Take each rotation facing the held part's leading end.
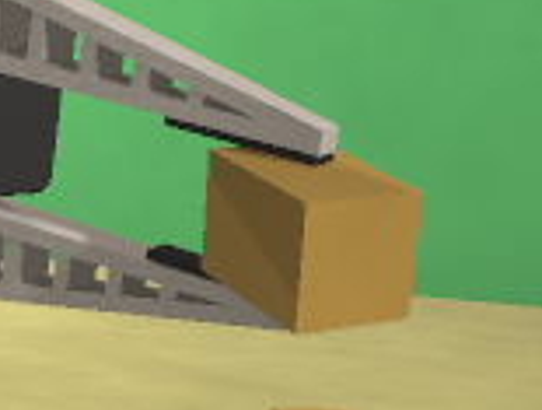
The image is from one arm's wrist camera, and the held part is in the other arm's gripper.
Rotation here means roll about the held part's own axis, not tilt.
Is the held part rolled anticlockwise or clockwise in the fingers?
anticlockwise
